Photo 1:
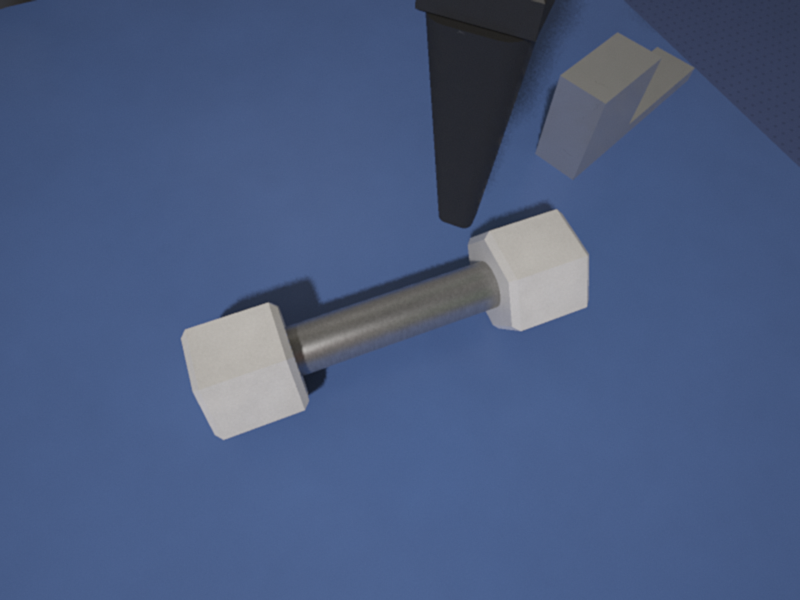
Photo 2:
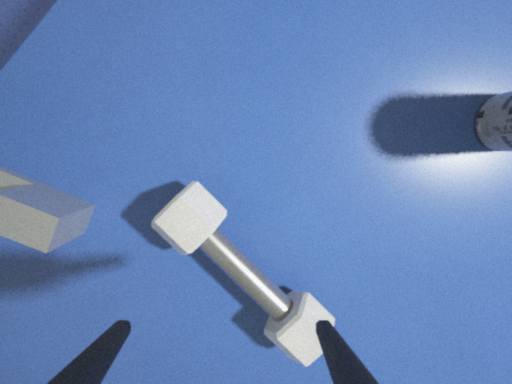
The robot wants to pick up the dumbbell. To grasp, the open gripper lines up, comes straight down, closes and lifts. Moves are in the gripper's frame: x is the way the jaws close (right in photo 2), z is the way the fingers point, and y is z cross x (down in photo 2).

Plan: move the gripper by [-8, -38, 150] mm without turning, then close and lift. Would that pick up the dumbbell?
No.

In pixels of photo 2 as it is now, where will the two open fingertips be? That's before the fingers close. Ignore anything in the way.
[180, 195] and [274, 196]

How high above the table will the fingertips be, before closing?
12 mm
